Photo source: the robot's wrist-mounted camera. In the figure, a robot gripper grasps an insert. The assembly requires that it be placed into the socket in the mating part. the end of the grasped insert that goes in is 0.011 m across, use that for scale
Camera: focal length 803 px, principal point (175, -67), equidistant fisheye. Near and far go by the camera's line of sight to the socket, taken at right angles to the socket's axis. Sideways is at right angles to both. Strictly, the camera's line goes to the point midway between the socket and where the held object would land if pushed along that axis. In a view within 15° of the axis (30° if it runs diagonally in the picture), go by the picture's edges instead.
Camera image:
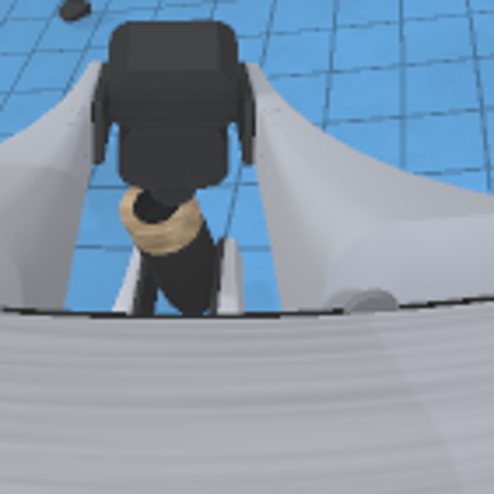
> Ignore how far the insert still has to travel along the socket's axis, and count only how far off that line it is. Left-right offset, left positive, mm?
-5.2 mm

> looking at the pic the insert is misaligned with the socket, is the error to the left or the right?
to the right

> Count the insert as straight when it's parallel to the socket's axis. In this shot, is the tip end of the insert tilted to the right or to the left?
It's tilted to the left.

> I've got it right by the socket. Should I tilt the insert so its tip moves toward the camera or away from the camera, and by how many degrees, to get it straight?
Tip toward the camera, 15°
